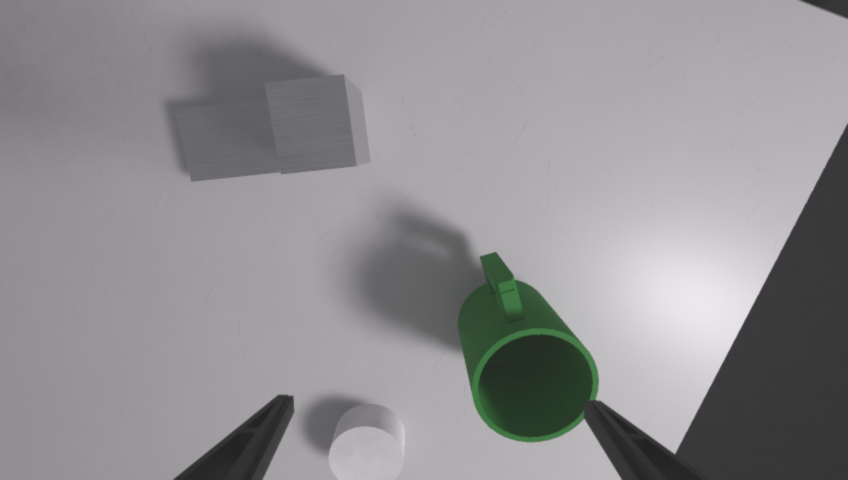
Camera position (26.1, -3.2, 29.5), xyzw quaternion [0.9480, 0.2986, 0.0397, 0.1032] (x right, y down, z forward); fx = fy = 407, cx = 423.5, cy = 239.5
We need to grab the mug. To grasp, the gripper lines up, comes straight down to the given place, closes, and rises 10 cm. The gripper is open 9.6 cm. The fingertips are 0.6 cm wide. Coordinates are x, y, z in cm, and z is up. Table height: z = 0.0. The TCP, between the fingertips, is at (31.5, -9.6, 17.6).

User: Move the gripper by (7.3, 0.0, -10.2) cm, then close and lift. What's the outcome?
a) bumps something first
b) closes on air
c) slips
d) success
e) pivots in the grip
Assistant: d

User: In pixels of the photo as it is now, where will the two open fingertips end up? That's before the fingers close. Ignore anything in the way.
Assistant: (450, 360) and (609, 363)

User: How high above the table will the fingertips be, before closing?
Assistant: 7.4 cm
